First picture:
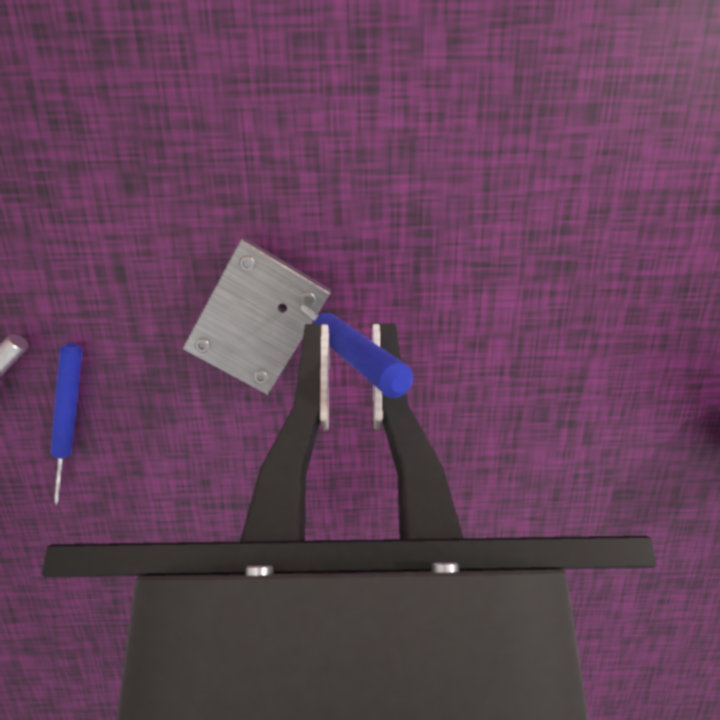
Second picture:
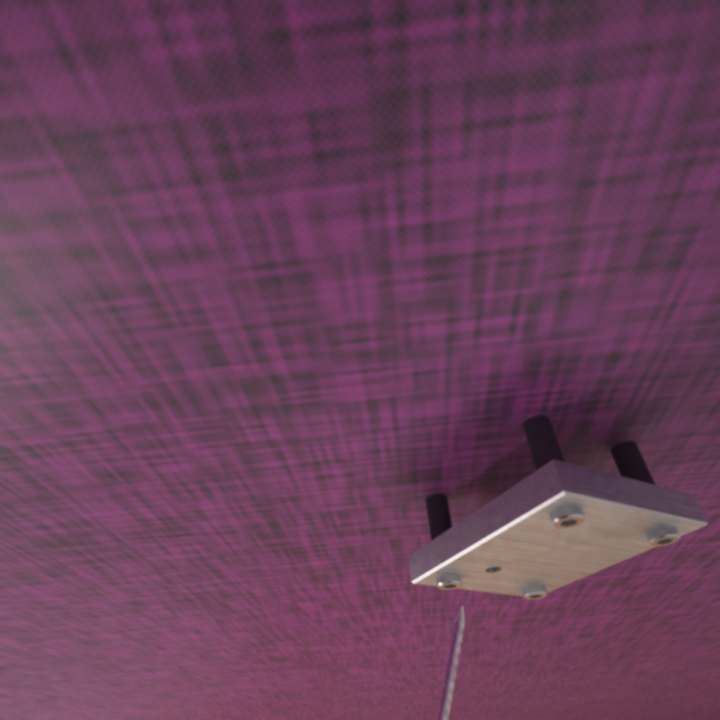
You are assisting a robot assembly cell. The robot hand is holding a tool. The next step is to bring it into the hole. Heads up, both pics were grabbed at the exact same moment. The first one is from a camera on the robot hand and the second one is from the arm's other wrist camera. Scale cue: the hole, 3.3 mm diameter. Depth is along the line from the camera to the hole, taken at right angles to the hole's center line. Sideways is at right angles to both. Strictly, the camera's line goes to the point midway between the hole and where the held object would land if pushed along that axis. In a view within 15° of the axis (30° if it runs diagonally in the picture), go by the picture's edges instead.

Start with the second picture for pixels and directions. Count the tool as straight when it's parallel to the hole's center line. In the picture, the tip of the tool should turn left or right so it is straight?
left
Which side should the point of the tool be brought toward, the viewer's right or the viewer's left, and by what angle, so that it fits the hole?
The viewer's left, 21°
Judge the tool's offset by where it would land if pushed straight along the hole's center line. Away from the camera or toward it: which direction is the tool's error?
Away from the camera.
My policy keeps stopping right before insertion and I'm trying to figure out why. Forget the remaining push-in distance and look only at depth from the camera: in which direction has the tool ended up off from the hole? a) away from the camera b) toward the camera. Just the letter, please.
a
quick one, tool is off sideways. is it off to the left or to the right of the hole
to the left
